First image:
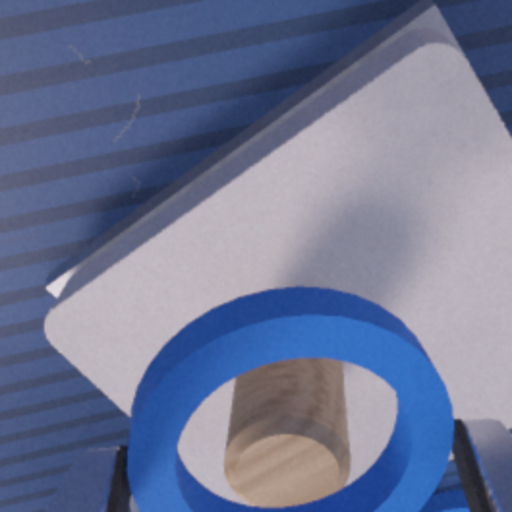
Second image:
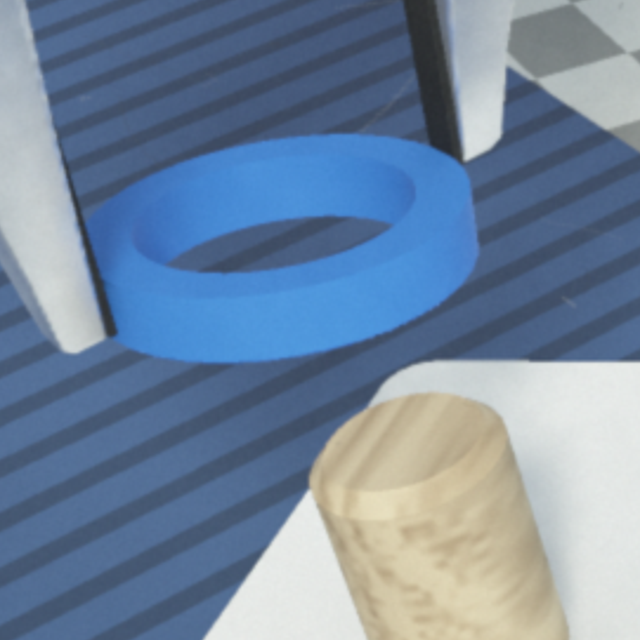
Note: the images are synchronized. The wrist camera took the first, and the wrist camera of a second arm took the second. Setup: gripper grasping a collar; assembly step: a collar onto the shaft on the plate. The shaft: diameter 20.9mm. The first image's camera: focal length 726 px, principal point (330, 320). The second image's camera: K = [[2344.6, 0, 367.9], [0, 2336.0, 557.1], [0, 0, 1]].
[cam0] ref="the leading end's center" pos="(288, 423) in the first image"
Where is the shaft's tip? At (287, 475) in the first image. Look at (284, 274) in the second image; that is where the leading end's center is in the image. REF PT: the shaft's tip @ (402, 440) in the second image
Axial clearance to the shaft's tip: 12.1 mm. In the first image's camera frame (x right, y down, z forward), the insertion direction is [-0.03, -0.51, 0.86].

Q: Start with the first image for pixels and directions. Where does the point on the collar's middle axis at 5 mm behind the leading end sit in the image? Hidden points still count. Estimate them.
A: (294, 447)
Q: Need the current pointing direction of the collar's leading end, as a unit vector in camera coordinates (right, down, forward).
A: [-0.20, -0.49, 0.85]
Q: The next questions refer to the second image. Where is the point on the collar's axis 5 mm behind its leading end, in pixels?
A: (276, 230)
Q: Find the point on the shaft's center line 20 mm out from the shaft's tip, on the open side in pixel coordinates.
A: (344, 274)
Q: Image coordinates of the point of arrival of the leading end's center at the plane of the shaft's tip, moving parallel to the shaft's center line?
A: (318, 368)
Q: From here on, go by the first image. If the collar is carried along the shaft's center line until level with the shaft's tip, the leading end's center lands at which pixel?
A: (290, 371)
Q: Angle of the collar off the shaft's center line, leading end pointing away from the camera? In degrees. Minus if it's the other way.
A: +1
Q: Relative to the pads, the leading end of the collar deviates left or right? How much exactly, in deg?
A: left, 6°
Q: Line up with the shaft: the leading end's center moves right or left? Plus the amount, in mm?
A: 0 mm
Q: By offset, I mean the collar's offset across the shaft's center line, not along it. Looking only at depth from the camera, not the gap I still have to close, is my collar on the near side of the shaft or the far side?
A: It's on the near side.
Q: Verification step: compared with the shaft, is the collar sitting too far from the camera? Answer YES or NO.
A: NO
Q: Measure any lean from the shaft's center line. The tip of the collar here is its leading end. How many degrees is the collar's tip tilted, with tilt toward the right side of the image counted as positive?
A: -9°
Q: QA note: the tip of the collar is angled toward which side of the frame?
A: Left
